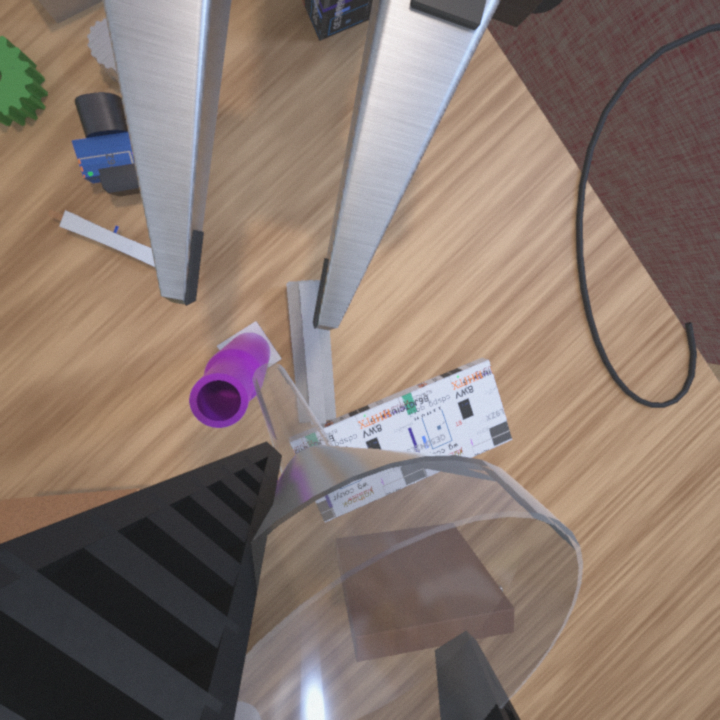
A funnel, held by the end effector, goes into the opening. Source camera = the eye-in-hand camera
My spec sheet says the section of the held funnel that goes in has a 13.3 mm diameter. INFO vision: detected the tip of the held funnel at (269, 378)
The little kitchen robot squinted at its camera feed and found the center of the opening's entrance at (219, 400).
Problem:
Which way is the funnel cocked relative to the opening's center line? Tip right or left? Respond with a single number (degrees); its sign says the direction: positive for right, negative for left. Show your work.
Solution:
Tip at (269, 378)
50 mm back along its center line: (319, 483)
If it were straight, that would be at (259, 432)
The difference has a component of 59.2 px right
At about 5.14 px/mm, that's 59.2 / 5.14 = 11.5 mm
Its back end leans asin(11.5 / 50) = 13° that way, so its tip points left
Final answer: -13
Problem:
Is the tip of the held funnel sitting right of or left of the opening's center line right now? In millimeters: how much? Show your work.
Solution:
Tip at (269, 378), opening at (219, 400)
Gap along the axis ≈ 15.6 mm
Pushed straight in, it lands at (271, 369)
Its miss has a component of 54.2 px right
Scale that way ≈ 2.99 px/mm
Offset = 54.2 / 2.99 = 18.1 mm
Final answer: Right, 18.1 mm
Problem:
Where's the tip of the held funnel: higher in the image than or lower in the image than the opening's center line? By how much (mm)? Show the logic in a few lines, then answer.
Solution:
Tip at (269, 378), opening at (219, 400)
Gap along the axis ≈ 15.6 mm
Pushed straight in, it lands at (271, 369)
Its miss has a component of 29.7 px up in the image
Scale that way ≈ 2.82 px/mm
Offset = 29.7 / 2.82 = 10.5 mm
Final answer: Higher, 10.5 mm
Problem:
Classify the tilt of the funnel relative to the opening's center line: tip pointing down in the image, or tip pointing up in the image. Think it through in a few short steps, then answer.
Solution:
Tip at (269, 378)
50 mm back along its center line: (319, 483)
If it were straight, that would be at (259, 432)
The difference has a component of 61.3 px down in the image
At about 4.78 px/mm, that's 61.3 / 4.78 = 12.8 mm
Its back end leans asin(12.8 / 50) = 15° that way, so its tip points up in the image
Final answer: Up
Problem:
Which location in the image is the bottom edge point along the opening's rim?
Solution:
(220, 421)
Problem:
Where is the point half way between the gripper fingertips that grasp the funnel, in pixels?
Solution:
(365, 561)
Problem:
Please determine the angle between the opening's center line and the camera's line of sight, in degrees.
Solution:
17°
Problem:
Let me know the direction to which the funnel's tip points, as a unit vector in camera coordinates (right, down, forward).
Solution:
[-0.39, -0.40, 0.83]
